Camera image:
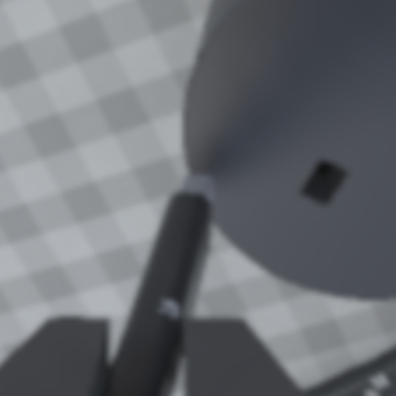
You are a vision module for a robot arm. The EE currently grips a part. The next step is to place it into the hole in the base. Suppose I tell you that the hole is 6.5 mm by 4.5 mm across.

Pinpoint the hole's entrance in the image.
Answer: (324, 182)
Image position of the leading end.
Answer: (198, 193)
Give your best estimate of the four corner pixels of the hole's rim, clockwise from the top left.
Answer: (321, 158), (349, 171), (326, 206), (299, 193)
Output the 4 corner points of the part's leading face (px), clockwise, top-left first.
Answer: (183, 173), (213, 175), (212, 213), (183, 211)
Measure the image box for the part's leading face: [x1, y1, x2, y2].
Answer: [183, 173, 213, 213]
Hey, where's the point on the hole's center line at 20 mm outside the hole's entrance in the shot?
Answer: (325, 263)
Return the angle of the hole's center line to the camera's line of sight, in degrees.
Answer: 31
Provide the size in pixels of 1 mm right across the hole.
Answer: 7.1
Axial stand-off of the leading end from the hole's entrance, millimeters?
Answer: 4.2 mm
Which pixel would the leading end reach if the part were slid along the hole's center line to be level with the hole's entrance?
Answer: (201, 178)
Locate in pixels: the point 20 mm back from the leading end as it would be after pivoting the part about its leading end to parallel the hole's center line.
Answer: (180, 277)
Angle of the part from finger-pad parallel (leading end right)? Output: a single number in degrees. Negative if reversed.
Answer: 9
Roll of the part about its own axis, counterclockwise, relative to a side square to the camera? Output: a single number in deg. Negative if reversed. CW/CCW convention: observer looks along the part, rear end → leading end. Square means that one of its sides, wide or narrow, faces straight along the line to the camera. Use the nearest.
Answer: 13
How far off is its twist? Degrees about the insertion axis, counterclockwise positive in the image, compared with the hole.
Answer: +26
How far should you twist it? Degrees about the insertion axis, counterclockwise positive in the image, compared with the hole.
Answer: -26
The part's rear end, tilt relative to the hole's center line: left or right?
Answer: Left
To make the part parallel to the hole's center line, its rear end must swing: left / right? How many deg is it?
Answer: 2 degrees right
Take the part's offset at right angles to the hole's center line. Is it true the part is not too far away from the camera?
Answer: No
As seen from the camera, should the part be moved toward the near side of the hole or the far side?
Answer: near
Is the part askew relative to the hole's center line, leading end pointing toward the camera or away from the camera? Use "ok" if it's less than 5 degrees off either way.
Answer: ok
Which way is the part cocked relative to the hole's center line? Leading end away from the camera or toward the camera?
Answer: Away
